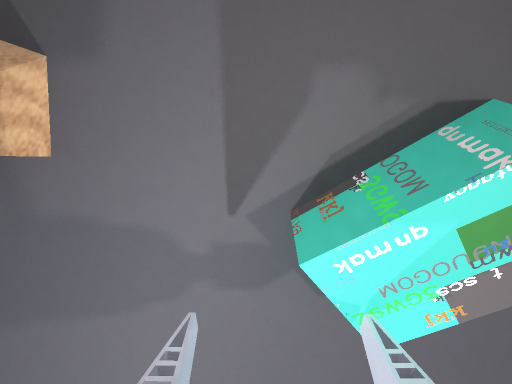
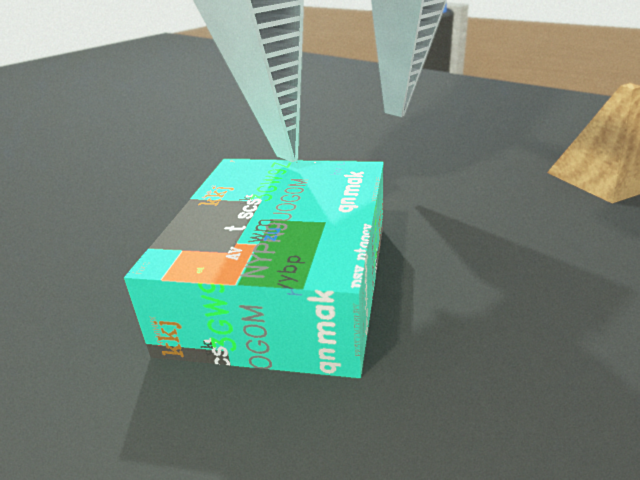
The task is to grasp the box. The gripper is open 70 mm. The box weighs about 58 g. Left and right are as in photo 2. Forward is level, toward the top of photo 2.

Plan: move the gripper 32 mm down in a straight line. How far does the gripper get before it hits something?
About 4 mm
